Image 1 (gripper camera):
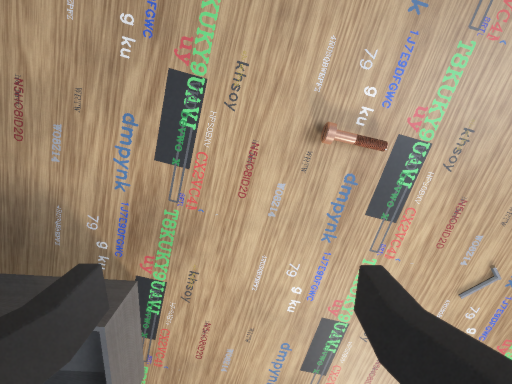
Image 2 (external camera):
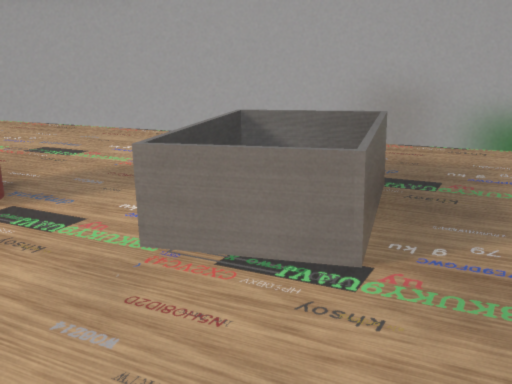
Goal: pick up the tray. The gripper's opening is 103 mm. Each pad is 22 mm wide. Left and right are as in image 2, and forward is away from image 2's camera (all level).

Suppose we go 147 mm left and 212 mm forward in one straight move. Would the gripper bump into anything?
No
